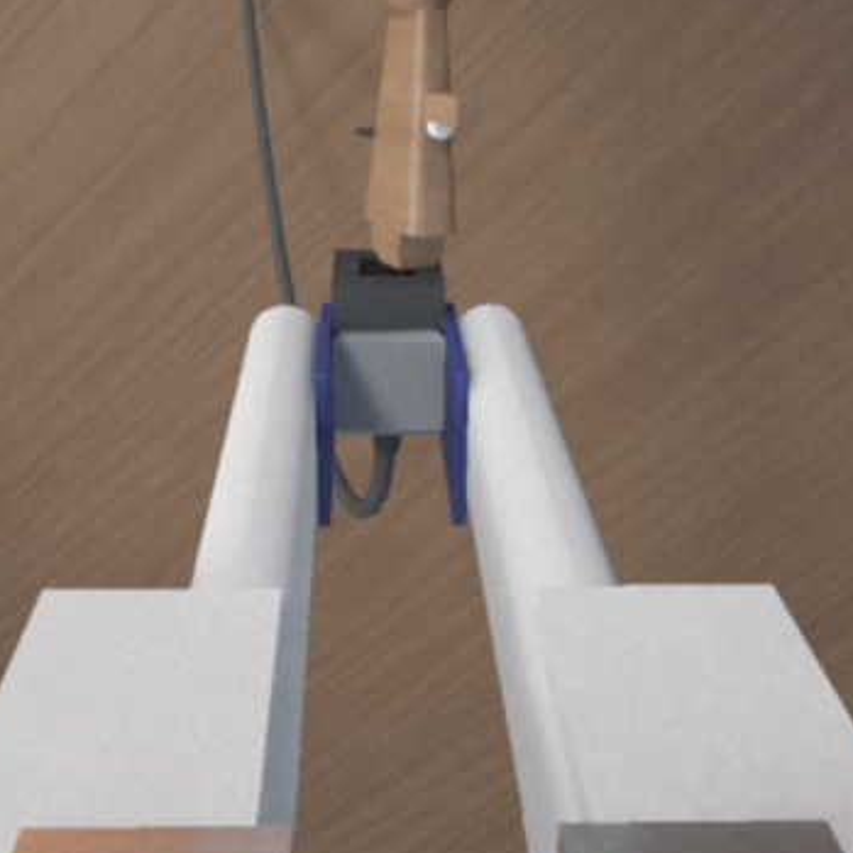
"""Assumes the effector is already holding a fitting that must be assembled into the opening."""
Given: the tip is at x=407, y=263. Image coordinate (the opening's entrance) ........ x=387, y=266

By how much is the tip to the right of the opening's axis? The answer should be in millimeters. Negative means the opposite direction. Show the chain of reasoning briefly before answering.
Tip at x=407, y=263, opening at x=387, y=266
Gap along the axis ≈ 0.6 mm
Pushed straight in, it lands at x=407, y=268
Its miss has a component of 20.4 px to the right
Scale that way ≈ 6.89 px/mm
Offset = 20.4 / 6.89 = 3.0 mm
=> 3.0

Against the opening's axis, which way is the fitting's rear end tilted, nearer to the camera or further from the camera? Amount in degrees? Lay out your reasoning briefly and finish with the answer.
If it were straight, the fitting would be seen about 70° from end-on
It's seen about 77° from end-on
Its rear end leans 77 - 70 = 7° further from the camera, so its tip points nearer to the camera
=> Further, 7°

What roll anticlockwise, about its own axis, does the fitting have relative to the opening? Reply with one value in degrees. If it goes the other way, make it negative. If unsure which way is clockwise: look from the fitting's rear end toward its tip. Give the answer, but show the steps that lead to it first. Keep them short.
Across its tip, its midline runs from x=391, y=265 to x=423, y=262
Matched to the opening, that would run from x=388, y=263 to x=426, y=264
So it's rolled about 28° anticlockwise
=> 28

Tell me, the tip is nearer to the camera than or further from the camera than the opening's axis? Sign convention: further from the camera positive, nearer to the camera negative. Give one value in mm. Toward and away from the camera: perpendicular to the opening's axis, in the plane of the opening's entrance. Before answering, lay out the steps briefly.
Tip at x=407, y=263, opening at x=387, y=266
Gap along the axis ≈ 0.6 mm
Pushed straight in, it lands at x=407, y=268
Its miss has a component of 1.3 px nearer to the camera
Scale that way ≈ 2.36 px/mm
Offset = 1.3 / 2.36 = 0.6 mm
=> -0.6

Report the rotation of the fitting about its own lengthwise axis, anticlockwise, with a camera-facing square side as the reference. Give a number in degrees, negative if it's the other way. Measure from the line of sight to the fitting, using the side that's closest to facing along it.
31

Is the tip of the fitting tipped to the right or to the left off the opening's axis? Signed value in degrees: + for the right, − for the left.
-2

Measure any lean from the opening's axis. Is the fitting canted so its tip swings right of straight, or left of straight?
Left

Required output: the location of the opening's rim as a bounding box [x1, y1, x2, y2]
[359, 257, 416, 276]

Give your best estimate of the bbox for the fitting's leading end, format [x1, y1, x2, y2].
[381, 258, 433, 269]

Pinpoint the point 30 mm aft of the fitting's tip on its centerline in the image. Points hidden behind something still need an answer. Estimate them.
x=416, y=53

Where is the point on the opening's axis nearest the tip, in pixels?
x=387, y=262

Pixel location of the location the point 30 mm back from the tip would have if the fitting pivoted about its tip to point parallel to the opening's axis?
x=409, y=56
